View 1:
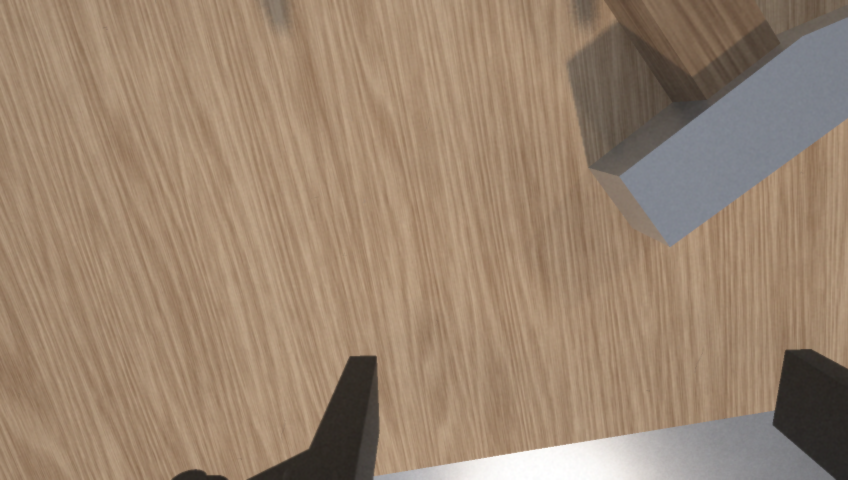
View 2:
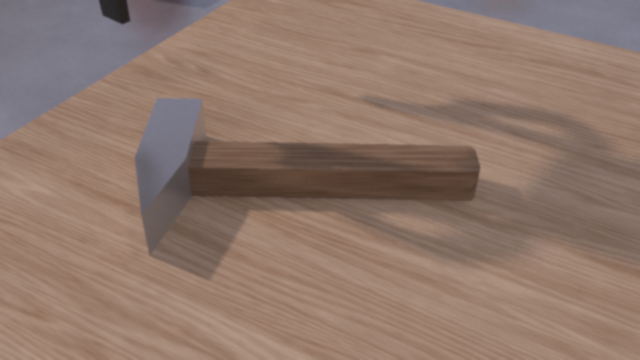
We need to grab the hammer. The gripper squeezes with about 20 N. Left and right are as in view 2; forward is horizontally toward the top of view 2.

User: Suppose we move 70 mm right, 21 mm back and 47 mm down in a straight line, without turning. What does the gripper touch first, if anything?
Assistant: Nothing
